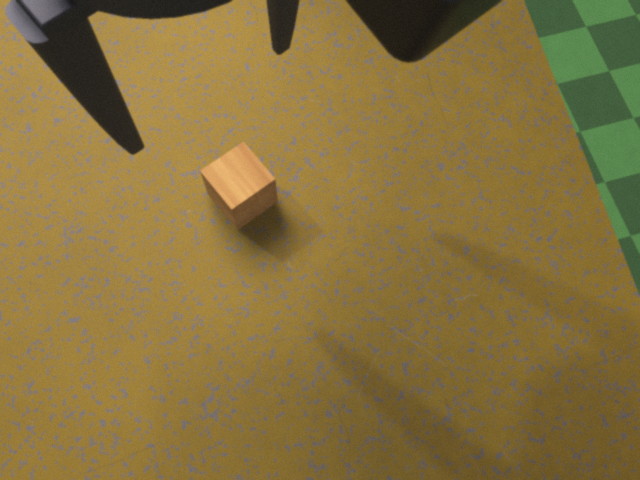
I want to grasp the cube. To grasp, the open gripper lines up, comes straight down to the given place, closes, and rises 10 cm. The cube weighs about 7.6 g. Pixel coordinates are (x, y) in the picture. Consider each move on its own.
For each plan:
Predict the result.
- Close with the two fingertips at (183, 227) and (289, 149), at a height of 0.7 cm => It's held firmly, and lifts cleanly.
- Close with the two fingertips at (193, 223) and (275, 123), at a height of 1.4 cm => It's held firmly, and lifts cleanly.
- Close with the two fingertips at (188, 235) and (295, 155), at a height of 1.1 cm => It's held firmly, and lifts cleanly.
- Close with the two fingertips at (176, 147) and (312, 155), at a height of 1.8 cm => It slips out as the fingers close.
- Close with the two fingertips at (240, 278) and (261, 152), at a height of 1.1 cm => It slips out as the fingers close.
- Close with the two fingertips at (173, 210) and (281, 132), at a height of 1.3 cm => It's held firmly, and lifts cleanly.
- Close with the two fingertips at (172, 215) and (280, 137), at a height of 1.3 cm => It's held firmly, and lifts cleanly.
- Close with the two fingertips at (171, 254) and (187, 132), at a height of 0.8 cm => The fingers miss it, and close on air.
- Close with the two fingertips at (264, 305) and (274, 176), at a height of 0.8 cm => A finger catches its edge, and pushes it aside.
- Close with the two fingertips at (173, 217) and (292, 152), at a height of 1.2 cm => It's held firmly, and lifts cleanly.
